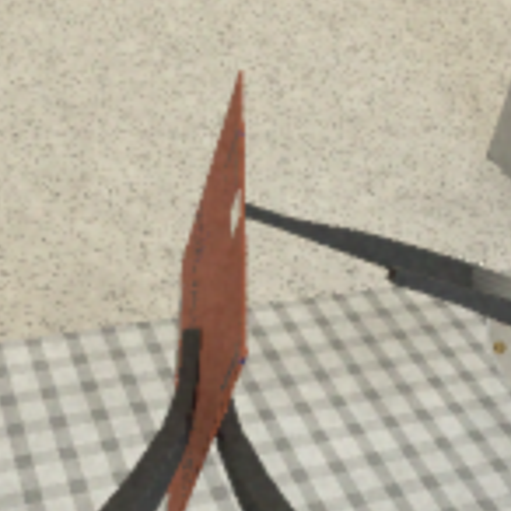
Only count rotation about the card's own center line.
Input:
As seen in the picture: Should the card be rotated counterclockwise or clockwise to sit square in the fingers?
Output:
counterclockwise
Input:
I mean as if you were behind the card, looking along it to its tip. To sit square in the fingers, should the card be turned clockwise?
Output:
no
